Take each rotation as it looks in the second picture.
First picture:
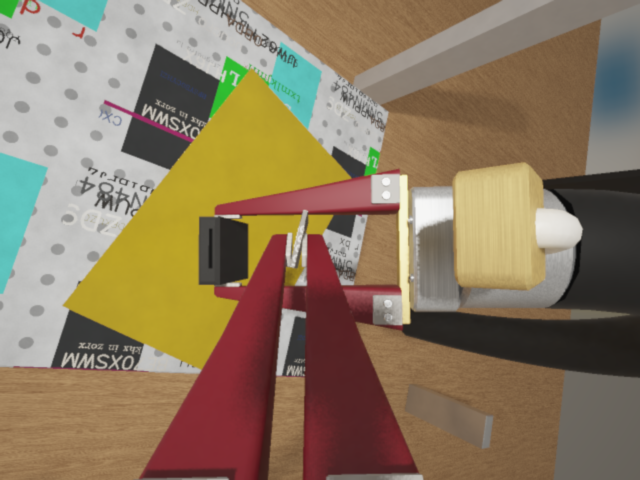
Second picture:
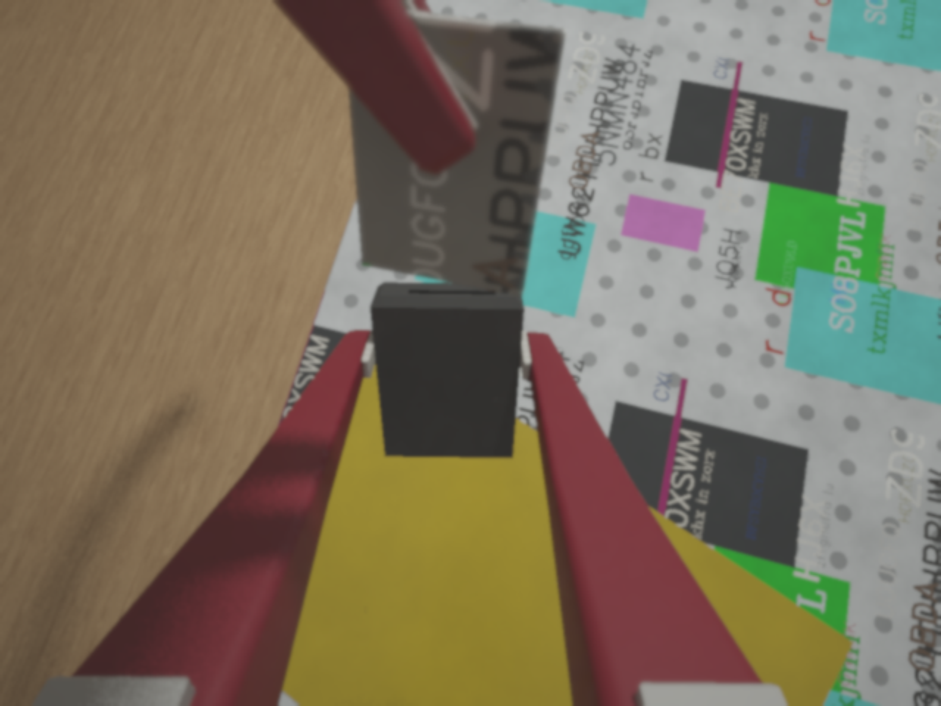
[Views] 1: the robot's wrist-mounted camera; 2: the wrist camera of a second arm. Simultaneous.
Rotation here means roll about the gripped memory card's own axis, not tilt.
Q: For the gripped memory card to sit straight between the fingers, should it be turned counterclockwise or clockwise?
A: counterclockwise
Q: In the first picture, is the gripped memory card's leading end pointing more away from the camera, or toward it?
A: away
